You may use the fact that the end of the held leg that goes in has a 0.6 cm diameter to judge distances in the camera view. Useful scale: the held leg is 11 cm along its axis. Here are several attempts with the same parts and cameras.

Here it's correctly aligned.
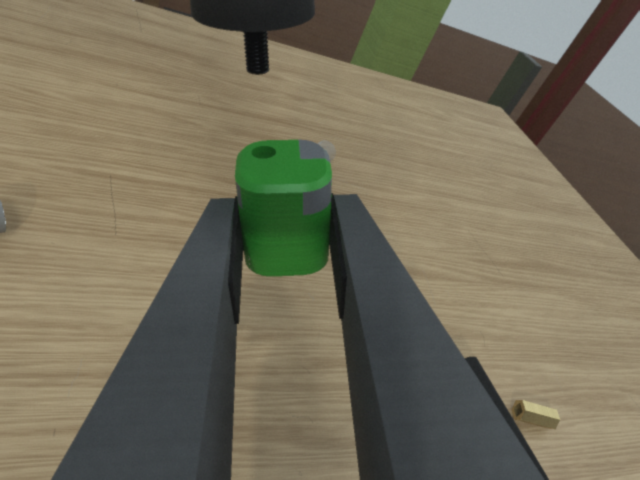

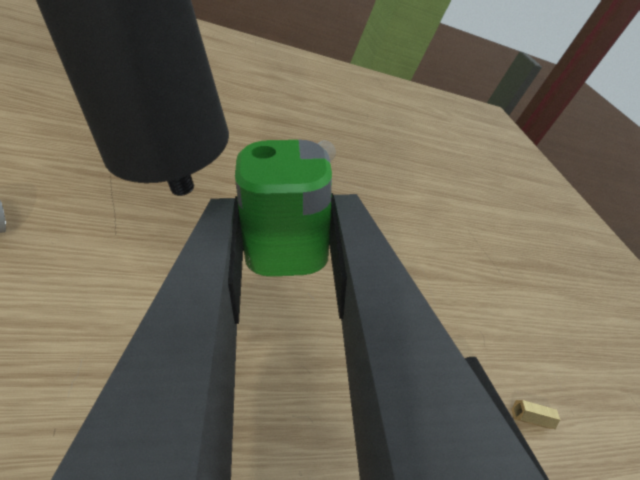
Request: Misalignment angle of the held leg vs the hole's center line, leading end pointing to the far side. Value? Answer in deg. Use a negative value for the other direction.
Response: 5

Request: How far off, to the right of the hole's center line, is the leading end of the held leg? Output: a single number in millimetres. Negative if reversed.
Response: -22.3

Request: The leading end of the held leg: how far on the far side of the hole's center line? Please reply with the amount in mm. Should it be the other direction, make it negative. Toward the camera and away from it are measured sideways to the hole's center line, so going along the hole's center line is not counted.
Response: -16.7

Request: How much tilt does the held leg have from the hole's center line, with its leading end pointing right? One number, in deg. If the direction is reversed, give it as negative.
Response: 5

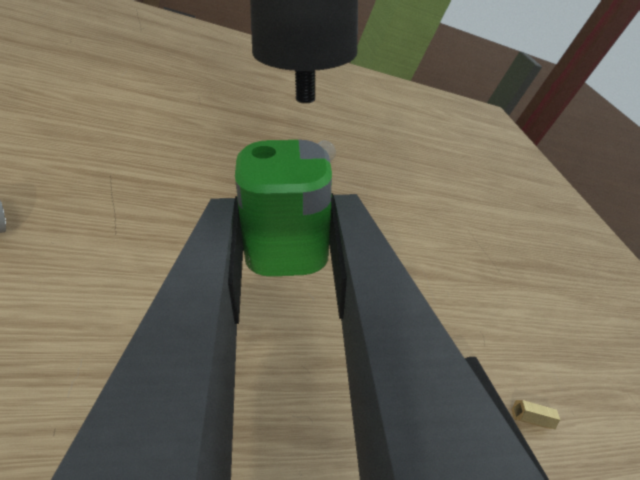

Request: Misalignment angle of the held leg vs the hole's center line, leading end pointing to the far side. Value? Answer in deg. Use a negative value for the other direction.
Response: -1

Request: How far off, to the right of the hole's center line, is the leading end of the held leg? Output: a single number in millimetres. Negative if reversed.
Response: 12.6

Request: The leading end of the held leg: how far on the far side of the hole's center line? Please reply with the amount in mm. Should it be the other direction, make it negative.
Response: 11.4

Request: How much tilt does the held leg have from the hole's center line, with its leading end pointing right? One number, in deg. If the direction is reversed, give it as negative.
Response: 1

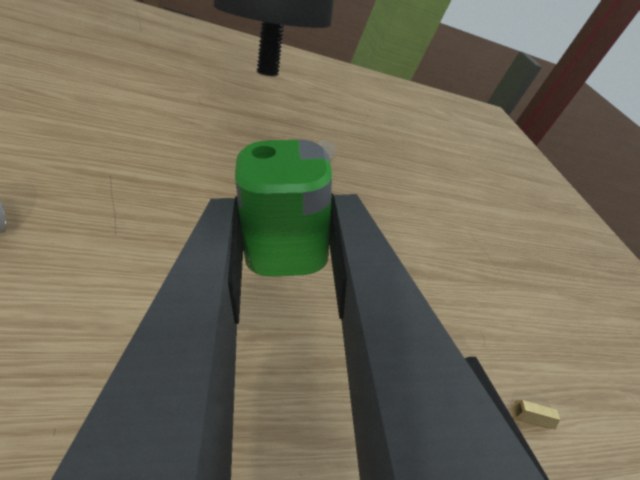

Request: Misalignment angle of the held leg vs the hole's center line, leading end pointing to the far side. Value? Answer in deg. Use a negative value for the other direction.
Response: -9

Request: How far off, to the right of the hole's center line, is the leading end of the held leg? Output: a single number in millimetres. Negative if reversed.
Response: 2.4

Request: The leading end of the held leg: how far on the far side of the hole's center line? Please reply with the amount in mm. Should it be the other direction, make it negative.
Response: 2.1

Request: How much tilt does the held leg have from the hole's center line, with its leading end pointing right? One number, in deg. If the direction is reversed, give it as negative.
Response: -9

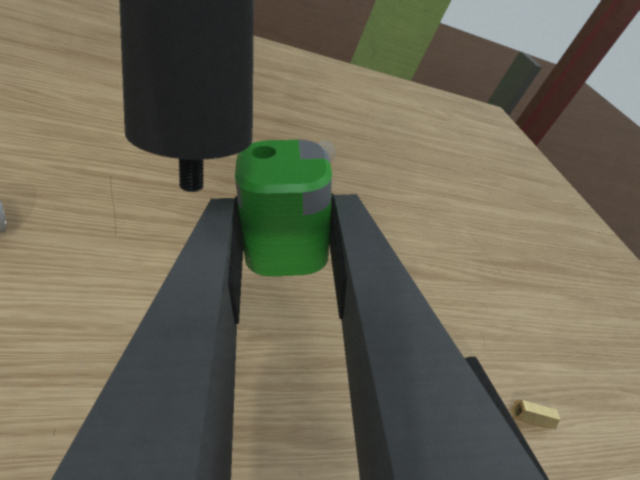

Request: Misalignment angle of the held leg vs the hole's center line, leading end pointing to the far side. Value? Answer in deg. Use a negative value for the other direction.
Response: -6

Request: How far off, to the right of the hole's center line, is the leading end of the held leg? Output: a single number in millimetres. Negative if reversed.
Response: -19.9

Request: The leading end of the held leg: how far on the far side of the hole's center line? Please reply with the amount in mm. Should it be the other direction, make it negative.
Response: -17.6

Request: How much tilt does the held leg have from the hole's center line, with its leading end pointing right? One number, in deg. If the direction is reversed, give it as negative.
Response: -8

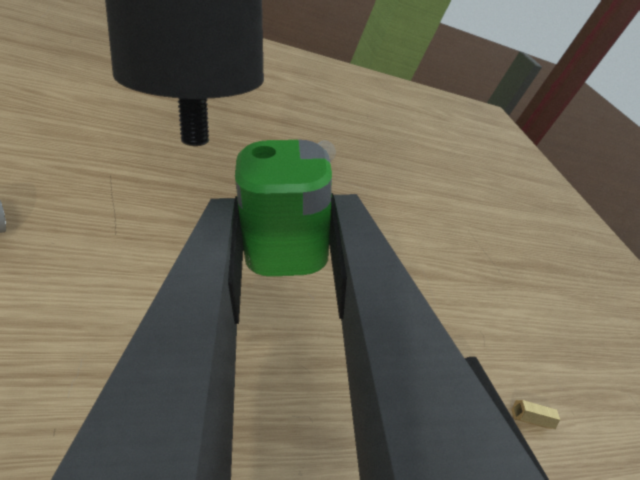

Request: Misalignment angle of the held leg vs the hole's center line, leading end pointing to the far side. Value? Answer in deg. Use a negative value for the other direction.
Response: -6

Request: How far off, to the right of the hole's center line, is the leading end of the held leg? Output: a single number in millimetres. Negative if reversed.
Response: -16.1

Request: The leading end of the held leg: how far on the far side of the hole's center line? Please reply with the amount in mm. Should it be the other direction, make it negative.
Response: -26.0

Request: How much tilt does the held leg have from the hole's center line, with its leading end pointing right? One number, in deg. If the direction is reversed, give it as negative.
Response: -6

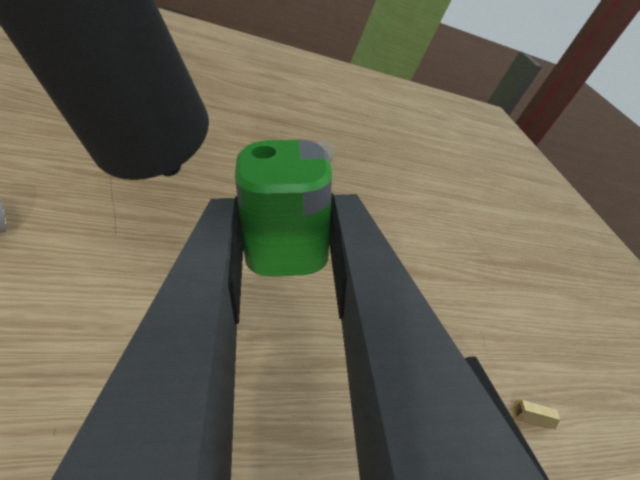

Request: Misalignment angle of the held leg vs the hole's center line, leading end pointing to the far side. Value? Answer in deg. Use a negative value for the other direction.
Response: 17

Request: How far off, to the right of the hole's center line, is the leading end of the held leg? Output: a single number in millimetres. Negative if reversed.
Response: -25.3

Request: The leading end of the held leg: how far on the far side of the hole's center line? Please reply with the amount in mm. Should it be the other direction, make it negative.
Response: -7.5

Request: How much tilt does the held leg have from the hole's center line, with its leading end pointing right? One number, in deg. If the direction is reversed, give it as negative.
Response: 10

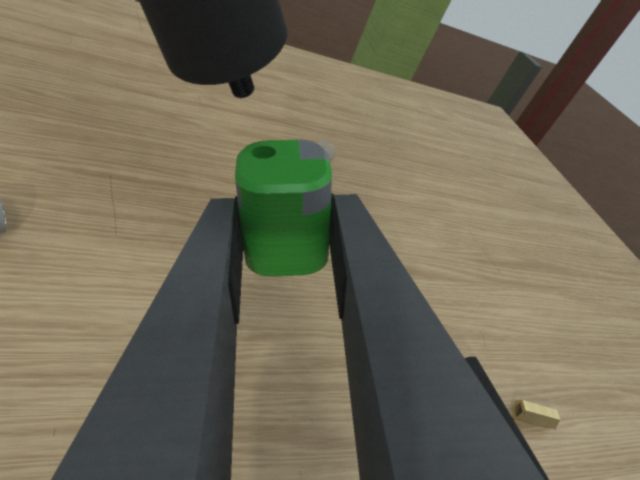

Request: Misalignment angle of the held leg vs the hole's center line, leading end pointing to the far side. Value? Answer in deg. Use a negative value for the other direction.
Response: 15

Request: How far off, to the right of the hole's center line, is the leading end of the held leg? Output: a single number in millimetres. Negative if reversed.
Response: -4.0

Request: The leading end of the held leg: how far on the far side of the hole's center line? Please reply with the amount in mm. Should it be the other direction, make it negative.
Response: -3.2

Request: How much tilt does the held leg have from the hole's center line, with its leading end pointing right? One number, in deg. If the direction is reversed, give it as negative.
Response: 12
